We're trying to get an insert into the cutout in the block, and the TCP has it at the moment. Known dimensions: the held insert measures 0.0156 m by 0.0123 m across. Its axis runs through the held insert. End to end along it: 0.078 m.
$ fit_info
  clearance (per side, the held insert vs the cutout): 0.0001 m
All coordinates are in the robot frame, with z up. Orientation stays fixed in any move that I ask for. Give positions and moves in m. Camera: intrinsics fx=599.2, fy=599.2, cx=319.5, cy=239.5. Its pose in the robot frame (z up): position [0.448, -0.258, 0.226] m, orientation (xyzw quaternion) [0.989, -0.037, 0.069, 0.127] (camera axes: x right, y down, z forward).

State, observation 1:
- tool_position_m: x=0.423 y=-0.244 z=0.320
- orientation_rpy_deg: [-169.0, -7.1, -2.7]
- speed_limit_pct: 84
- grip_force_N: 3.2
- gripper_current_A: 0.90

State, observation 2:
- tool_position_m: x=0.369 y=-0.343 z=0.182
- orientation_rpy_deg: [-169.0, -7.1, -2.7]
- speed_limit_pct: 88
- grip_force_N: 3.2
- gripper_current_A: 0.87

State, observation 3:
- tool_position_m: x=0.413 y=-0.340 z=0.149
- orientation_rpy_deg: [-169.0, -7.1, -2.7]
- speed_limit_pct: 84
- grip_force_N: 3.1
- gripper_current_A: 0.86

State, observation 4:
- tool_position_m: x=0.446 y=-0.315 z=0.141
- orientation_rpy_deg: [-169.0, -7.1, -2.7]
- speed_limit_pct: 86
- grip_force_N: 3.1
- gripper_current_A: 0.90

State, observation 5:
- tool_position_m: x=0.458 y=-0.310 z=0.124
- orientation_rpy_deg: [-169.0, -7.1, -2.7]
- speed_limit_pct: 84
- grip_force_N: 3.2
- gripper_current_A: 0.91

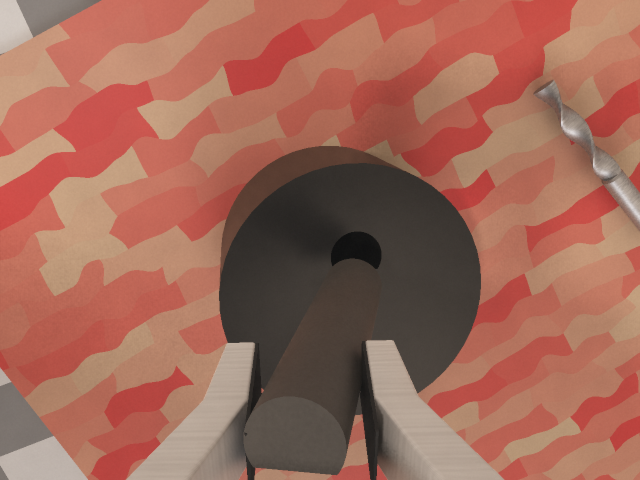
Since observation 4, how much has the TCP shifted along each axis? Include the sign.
x=0.012 y=0.005 z=-0.017

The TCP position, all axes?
x=0.458 y=-0.310 z=0.124

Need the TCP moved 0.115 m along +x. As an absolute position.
x=0.573 y=-0.310 z=0.124

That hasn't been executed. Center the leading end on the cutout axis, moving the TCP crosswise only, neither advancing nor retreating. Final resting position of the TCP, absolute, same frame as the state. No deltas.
x=0.463 y=-0.308 z=0.124
